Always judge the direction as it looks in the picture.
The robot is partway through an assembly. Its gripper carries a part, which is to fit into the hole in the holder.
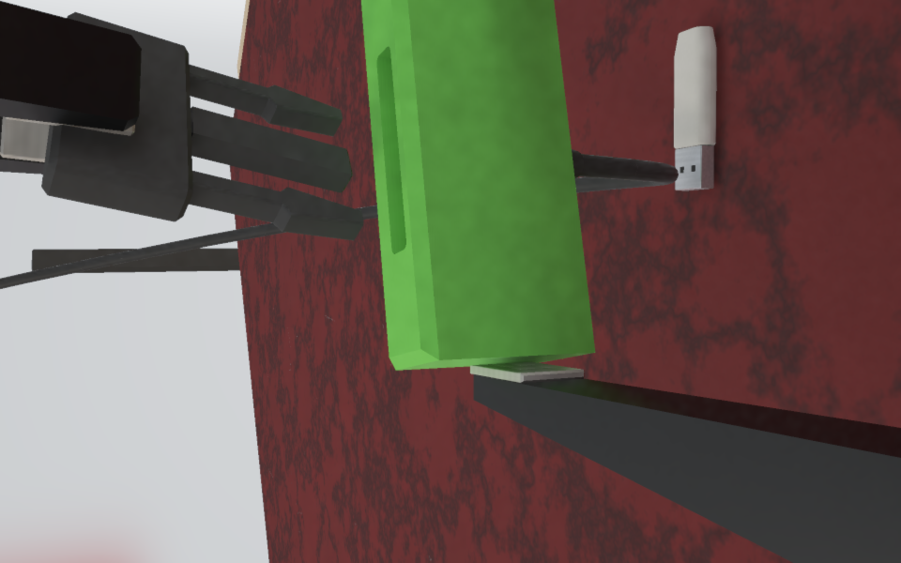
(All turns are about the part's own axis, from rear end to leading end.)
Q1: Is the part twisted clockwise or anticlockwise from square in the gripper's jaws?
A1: Anticlockwise
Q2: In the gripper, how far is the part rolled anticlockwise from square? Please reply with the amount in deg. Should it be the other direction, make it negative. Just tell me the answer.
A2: 30
